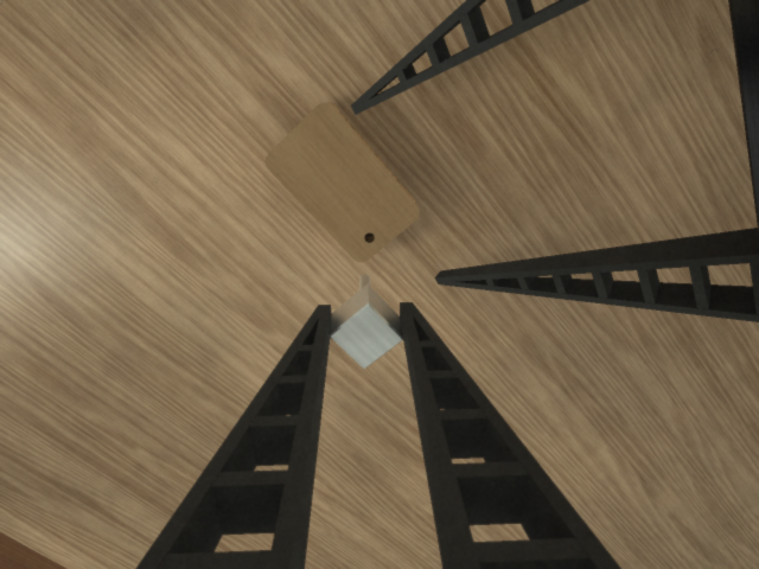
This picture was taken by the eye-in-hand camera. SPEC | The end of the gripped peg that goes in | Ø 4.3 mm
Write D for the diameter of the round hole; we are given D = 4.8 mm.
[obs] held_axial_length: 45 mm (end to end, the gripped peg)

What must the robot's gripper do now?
Move the gripped peg 3.0 mm to the right and 5.9 mm nearer to the camera. Then slide it straight in.
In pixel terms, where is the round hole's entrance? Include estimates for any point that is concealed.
(369, 237)
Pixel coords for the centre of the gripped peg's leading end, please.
(364, 279)
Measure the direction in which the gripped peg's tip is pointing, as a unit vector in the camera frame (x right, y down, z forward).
[-0.03, -0.39, 0.92]
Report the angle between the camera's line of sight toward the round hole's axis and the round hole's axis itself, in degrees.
17°
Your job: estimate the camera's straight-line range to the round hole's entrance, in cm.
20.1 cm
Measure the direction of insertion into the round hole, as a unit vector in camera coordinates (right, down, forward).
[-0.03, -0.39, 0.92]
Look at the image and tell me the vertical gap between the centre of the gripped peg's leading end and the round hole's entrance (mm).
35.9 mm
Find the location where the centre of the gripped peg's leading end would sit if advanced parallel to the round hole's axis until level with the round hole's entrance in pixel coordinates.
(363, 250)
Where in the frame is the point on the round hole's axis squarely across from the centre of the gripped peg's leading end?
(371, 264)
